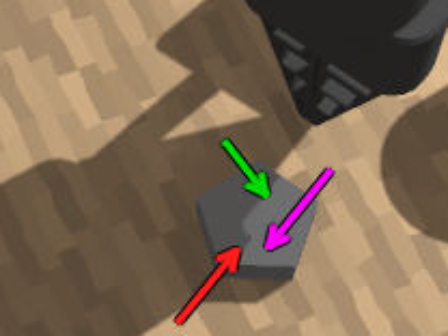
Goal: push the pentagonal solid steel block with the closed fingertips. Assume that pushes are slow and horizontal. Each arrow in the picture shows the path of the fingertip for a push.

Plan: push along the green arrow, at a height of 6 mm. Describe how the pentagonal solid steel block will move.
It slides, and turns clockwise by about 20° (seen from above).
